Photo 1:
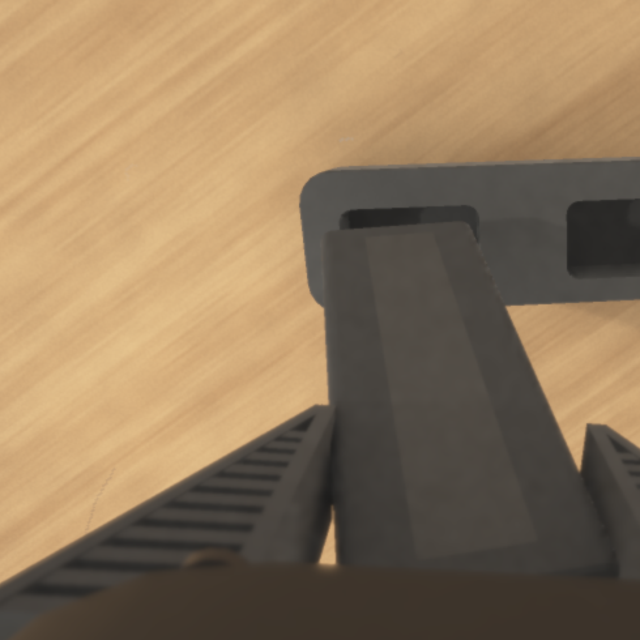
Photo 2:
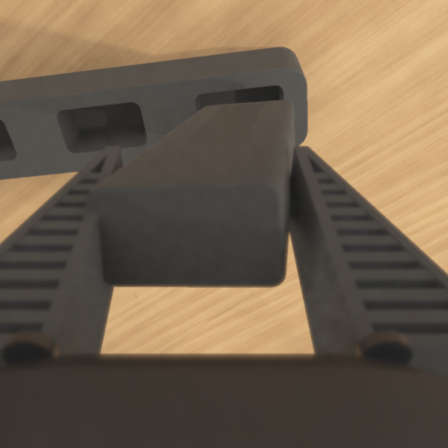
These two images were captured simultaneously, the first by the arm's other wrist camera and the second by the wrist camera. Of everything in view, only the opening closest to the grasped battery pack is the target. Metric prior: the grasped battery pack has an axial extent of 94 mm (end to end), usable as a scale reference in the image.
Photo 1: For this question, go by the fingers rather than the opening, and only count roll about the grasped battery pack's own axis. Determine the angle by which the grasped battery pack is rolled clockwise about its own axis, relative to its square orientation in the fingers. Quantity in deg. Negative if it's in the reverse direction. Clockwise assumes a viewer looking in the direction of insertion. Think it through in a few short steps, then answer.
Across its leading end, its midline runs from (326, 269) to (469, 257)
Square in the fingers, that would run from (326, 262) to (468, 263)
So it's rolled about 6° counterclockwise
Final answer: -6
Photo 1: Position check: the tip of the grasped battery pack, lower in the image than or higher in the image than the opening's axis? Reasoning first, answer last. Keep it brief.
Leading end at (399, 263), opening at (411, 247)
Gap along the axis ≈ 15.0 mm
Pushed straight in, it lands at (402, 252)
Its miss has a component of 4.9 px toward the bottom of the picture
Scale that way ≈ 4.34 px/mm
Offset = 4.9 / 4.34 = 1.1 mm
Final answer: lower
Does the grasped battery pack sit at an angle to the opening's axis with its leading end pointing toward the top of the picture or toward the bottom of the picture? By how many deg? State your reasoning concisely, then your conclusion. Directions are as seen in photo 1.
Leading end at (399, 263)
50 mm back along its center line: (431, 402)
If it were straight, that would be at (381, 317)
The difference has a component of 90.9 px toward the bottom of the picture
At about 6.24 px/mm, that's 90.9 / 6.24 = 14.6 mm
Its tail end leans asin(14.6 / 50) = 17° that way, so its leading end points toward the top of the picture
Final answer: up, 17°
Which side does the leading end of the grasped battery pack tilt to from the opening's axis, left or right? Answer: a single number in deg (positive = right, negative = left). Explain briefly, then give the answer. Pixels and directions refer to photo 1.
Leading end at (399, 263)
50 mm back along its center line: (431, 402)
If it were straight, that would be at (381, 317)
The difference has a component of 46.3 px right
At about 6.56 px/mm, that's 46.3 / 6.56 = 7.1 mm
Its tail end leans asin(7.1 / 50) = 8° that way, so its leading end points left
Final answer: -8
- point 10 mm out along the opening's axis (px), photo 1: (409, 254)
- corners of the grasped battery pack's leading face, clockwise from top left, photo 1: (322, 232), (468, 221), (469, 291), (331, 303)
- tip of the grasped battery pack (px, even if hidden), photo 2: (248, 128)
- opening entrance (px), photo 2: (240, 113)
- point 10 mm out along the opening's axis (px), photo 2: (241, 125)
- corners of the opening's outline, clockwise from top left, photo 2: (193, 94), (283, 84), (285, 130), (201, 139)
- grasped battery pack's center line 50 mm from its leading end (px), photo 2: (226, 166)
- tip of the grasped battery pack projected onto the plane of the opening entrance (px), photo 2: (245, 109)
